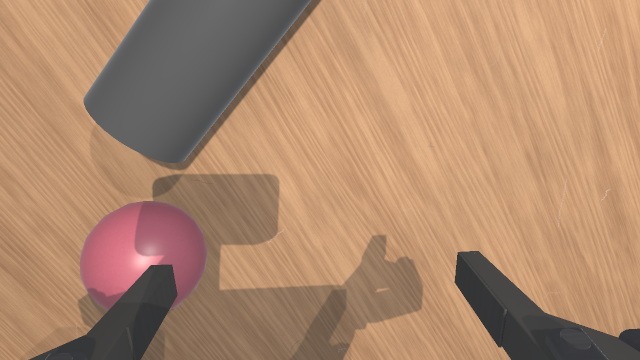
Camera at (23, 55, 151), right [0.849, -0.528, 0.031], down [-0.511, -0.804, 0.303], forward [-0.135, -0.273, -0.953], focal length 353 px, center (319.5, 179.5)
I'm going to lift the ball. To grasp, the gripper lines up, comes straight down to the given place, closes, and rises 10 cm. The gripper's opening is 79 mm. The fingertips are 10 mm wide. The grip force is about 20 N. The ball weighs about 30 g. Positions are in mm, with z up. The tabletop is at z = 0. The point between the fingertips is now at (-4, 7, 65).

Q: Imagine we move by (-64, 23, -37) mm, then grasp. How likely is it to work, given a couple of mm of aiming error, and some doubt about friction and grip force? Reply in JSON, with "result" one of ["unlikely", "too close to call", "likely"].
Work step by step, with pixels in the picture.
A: Open fingertips: (39, 260) and (245, 251)
Their height above the table: 28 mm
Way in: clear.
The fingers overlap it by 18 mm from their tips.
Width at the pads: 43 mm
Once gripped, the pads press on it about 10° from head-on.
Weight: about 30 g
Center of mass: (148, 257), 3 mm horizontally from the middle of where it's gripped
The pads can hold that.
Answer: {"result": "likely"}
